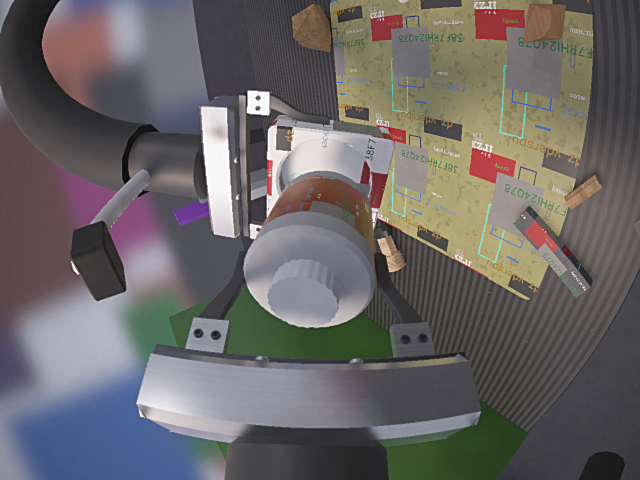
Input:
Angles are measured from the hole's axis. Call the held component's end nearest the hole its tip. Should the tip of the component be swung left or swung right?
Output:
It should be swung left.

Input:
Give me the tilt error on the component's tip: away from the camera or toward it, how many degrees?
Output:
Away from the camera, 7°

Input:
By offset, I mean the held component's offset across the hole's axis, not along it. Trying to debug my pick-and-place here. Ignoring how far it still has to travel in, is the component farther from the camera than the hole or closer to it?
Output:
Farther
